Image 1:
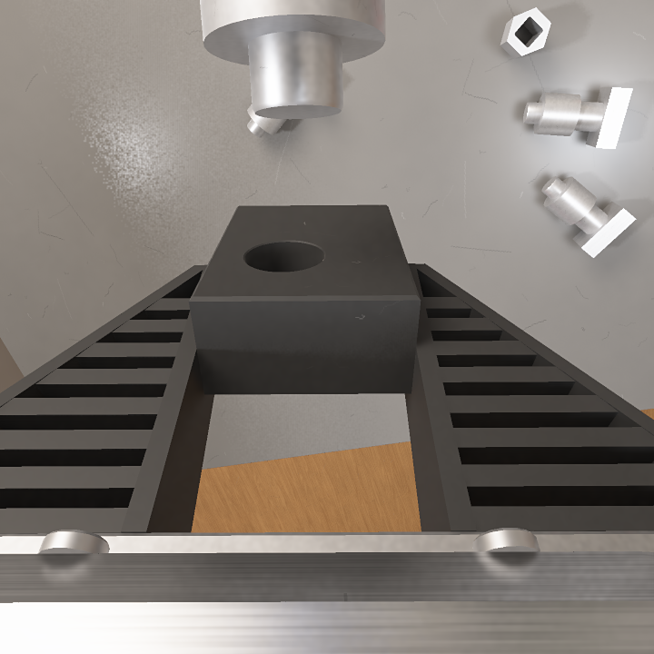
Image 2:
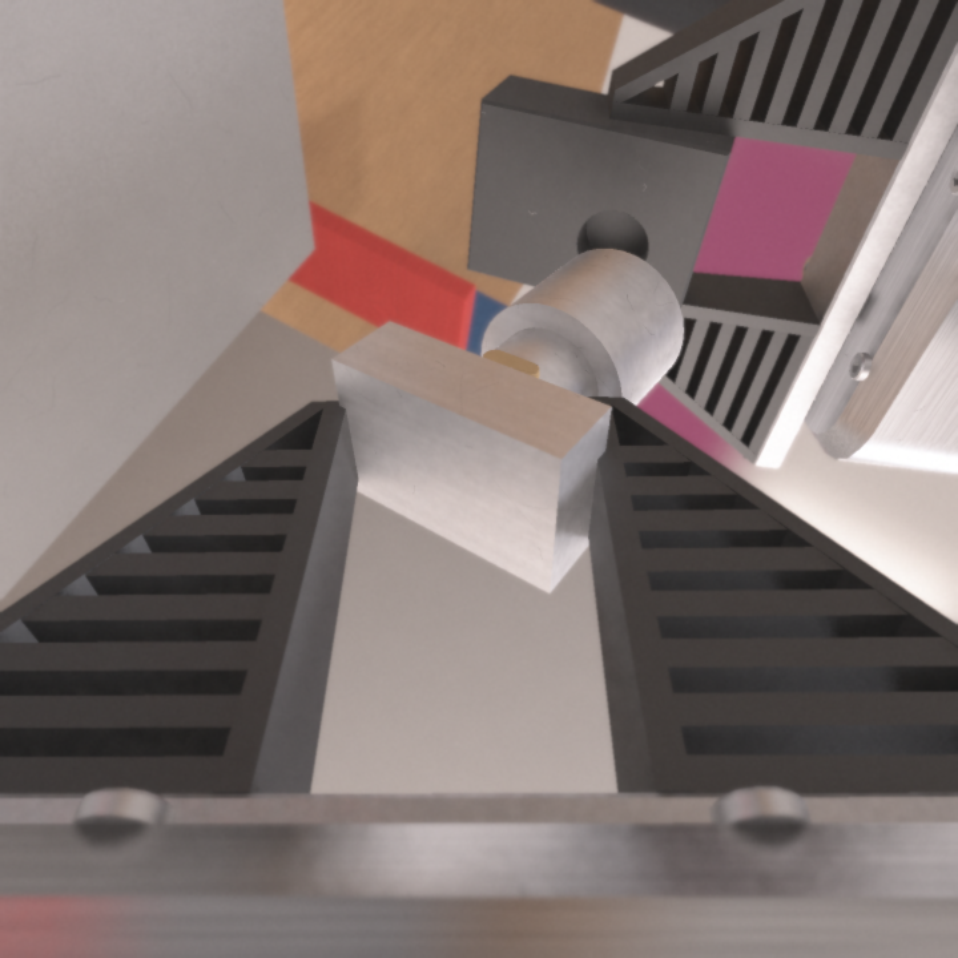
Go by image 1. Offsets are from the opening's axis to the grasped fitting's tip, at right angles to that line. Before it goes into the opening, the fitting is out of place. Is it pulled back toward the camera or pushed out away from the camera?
Pulled back
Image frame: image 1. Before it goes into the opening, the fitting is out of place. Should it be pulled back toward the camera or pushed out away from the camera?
Pushed out
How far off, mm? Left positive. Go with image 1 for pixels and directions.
-2.7 mm
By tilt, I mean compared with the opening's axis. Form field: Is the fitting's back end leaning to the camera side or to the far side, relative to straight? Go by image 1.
The back end leans 16° to the far side.
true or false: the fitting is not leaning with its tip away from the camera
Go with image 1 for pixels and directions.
true
